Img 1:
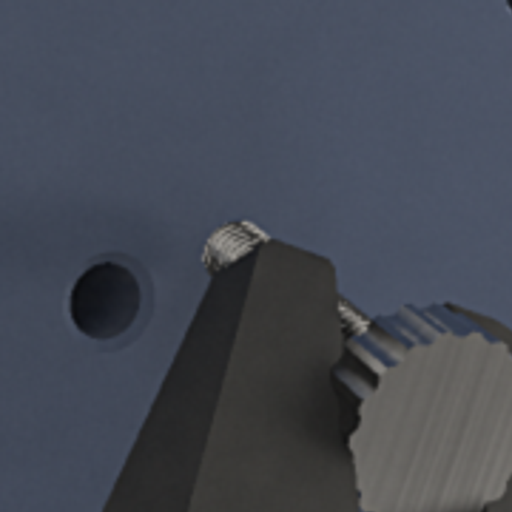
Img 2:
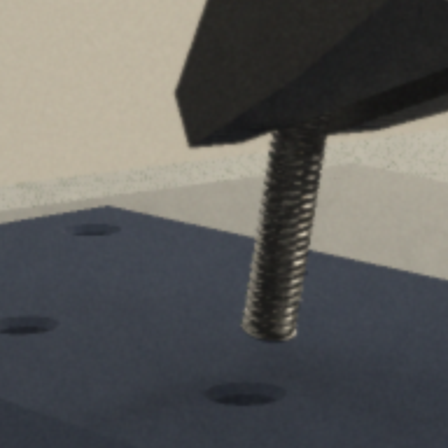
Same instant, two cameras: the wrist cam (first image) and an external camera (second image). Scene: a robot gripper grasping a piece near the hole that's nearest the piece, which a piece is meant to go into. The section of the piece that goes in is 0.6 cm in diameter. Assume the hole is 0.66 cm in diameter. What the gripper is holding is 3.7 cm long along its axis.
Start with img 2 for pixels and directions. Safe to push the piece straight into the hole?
No. Swing the piece's rear end 9.2° left and 10.9° farther from the camera, pivoting on its tip. Move the piece 2 mm left and 11 mm closer to the camera. Then push it straight in.
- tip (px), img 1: [232, 251]
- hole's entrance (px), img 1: [109, 302]
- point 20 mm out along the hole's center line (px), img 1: [211, 332]
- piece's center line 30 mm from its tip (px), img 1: [393, 391]
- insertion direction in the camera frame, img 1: [-0.53, 0.10, 0.84]
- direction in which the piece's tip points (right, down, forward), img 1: [-0.46, -0.14, 0.88]
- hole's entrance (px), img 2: [245, 393]
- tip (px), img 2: [268, 331]
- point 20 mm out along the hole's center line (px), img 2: [241, 196]
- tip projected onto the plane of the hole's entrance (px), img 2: [268, 365]
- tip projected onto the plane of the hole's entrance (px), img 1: [214, 248]
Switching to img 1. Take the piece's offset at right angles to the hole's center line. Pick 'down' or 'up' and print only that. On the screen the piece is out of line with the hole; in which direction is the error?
up
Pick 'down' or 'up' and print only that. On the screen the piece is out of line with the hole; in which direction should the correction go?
down
